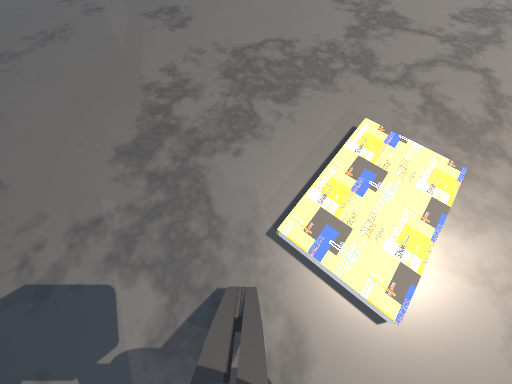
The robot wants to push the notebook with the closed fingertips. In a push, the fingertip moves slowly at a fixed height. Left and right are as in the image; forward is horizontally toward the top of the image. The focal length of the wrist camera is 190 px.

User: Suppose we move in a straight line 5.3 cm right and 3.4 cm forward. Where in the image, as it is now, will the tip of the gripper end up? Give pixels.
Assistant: [321, 236]

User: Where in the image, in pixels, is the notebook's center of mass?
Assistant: [374, 199]

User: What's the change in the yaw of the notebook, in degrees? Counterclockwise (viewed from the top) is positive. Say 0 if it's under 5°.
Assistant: 0

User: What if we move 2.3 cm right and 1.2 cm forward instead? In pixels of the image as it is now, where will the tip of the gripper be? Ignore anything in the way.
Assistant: [279, 272]

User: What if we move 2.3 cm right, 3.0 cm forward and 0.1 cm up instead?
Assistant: [277, 242]

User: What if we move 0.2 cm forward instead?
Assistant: [242, 290]
